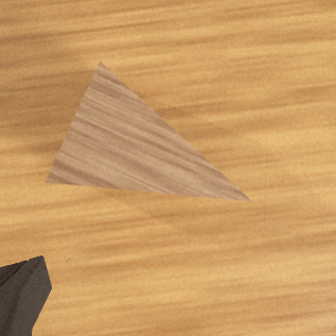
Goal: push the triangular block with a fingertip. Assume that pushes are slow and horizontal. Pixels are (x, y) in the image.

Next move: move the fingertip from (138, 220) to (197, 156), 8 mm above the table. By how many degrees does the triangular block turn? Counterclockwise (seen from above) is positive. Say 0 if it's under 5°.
30
